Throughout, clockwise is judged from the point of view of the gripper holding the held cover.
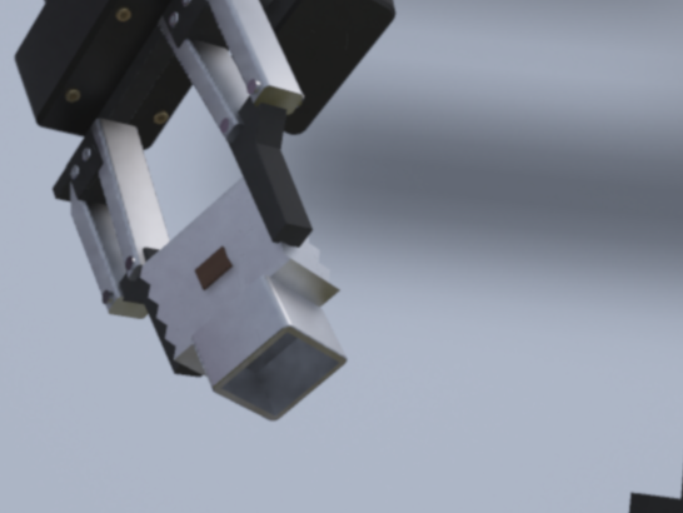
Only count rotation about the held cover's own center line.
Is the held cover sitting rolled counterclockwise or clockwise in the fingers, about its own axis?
counterclockwise
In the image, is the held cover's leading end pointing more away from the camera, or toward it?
toward
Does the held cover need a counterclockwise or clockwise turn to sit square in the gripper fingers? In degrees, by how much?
clockwise, 18 degrees
